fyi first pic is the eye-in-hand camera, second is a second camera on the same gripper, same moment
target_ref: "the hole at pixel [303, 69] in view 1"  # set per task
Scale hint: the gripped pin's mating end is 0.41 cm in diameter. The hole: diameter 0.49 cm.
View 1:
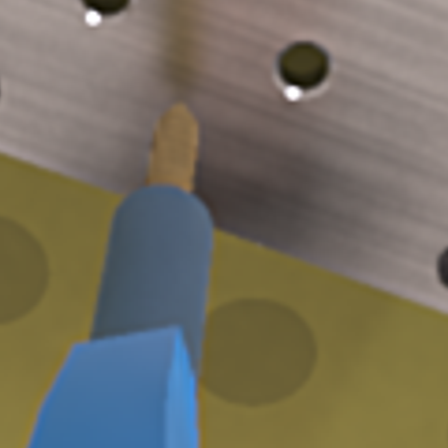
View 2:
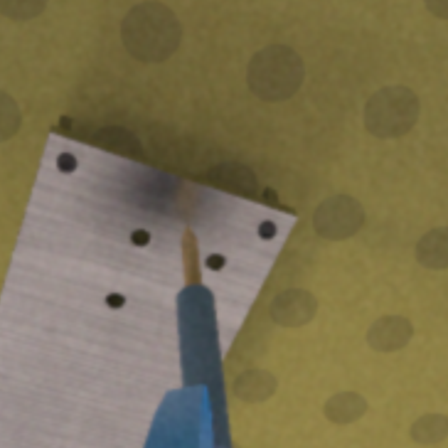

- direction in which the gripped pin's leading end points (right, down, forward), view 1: [0.06, -0.50, 0.86]
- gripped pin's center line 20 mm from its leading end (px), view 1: (167, 193)
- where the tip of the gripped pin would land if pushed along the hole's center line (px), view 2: (187, 225)
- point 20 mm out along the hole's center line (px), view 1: (307, 172)
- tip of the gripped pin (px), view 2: (187, 225)
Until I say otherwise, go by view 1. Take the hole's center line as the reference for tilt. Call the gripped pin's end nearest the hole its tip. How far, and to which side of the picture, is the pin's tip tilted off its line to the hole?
2° to the right
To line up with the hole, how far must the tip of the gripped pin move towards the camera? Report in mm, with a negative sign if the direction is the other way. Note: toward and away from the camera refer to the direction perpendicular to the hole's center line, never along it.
+3.6
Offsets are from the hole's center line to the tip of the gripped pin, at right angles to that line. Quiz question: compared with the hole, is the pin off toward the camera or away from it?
Away from it
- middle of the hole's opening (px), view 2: (140, 239)
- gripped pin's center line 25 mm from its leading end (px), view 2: (194, 291)
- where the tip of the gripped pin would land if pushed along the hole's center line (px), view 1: (180, 104)
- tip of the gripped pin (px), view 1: (180, 105)
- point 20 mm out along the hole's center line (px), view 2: (139, 286)
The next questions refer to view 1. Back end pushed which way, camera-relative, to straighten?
Away from the camera.
